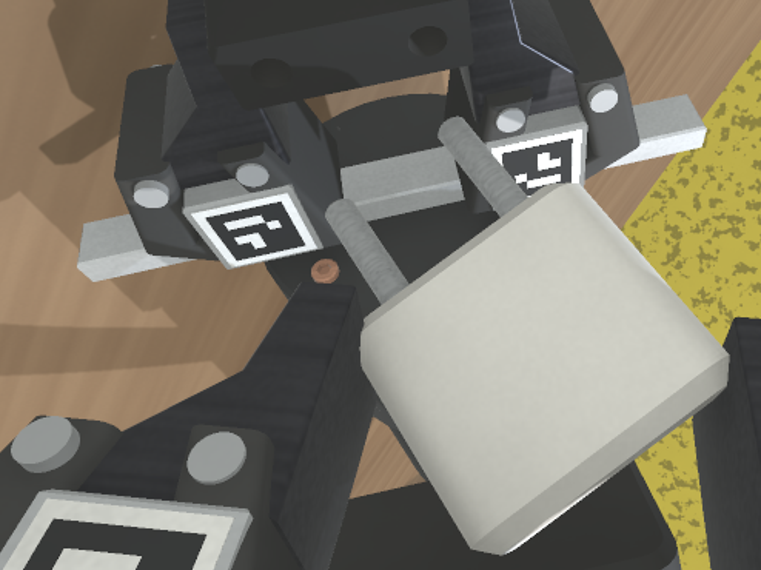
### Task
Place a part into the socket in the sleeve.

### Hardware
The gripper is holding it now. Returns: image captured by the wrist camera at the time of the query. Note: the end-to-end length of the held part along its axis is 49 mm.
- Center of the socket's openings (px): [350, 57]
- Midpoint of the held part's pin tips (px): [394, 167]
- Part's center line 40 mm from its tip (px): [565, 402]
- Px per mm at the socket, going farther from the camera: 6.2
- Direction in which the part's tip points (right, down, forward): [-0.56, -0.74, 0.37]
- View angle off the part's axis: 54°
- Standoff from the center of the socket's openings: 6.5 mm
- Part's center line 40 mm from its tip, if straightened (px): [452, 455]
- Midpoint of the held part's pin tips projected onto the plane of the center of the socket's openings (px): [386, 129]
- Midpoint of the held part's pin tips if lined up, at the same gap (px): [358, 99]

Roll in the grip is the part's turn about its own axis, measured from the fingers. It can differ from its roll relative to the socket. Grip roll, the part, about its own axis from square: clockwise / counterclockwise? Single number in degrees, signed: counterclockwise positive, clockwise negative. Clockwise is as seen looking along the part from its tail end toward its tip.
+13

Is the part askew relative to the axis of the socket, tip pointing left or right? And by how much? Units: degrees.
Left, 20°

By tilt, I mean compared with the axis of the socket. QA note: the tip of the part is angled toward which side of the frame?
Left

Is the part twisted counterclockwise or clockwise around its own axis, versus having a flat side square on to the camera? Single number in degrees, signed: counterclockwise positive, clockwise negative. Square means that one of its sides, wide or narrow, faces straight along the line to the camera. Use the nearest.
+1

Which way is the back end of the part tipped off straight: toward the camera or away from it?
The back end is tipped toward the camera.

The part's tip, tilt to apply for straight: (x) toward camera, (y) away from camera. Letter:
x

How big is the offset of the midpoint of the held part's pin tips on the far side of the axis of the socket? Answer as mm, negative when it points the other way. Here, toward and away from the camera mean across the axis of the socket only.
+14.6

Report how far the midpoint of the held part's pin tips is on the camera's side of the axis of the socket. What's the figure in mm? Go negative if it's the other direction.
-14.6

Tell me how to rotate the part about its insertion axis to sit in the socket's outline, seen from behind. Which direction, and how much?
Clockwise, 11 degrees
